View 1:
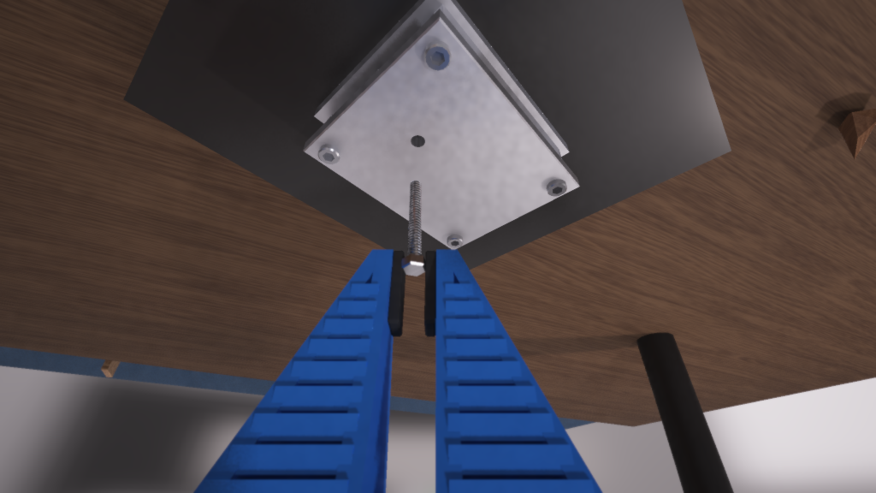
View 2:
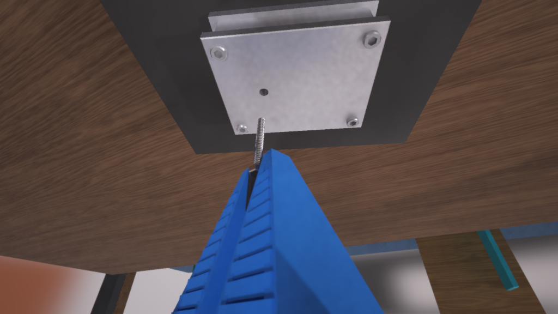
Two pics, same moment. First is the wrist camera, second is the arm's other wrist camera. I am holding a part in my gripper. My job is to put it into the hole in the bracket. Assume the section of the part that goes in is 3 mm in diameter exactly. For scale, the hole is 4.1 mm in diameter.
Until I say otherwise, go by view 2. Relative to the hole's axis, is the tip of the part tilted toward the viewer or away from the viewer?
Away

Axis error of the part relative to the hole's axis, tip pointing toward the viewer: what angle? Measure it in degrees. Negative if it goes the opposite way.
-3

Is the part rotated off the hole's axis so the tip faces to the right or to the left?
Right
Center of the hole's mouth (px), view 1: (417, 141)
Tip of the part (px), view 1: (415, 184)
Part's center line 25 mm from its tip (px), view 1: (414, 264)
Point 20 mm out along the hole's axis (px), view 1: (415, 193)
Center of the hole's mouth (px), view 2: (263, 92)
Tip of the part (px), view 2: (261, 119)
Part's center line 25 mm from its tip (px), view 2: (256, 170)
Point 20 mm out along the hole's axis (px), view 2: (261, 125)
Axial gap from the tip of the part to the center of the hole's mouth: 17 mm
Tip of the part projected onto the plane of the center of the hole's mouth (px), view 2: (263, 92)
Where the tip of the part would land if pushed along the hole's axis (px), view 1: (417, 140)

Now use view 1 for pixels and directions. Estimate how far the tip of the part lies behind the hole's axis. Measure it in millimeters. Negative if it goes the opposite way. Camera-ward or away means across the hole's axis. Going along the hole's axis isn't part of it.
0

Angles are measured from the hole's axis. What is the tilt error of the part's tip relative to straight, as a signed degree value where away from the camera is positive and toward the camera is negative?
+3°

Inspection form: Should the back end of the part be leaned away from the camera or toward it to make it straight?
The back end should be leaned 3° away from the camera.
